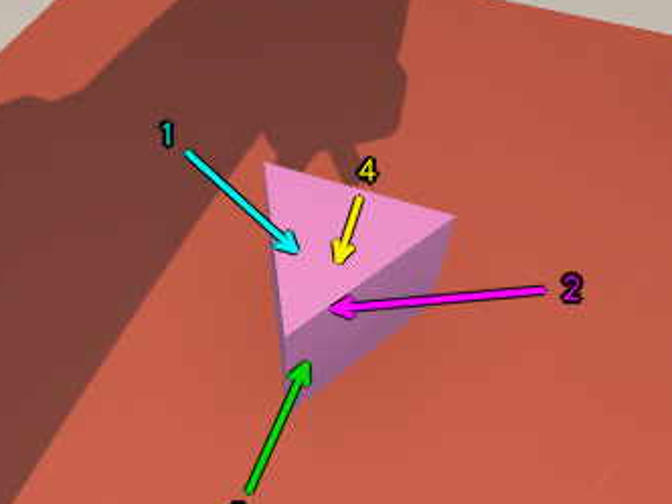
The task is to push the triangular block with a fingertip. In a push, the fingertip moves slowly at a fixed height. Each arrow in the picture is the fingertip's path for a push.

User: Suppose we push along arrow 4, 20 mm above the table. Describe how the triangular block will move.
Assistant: It slides along with almost no turn.
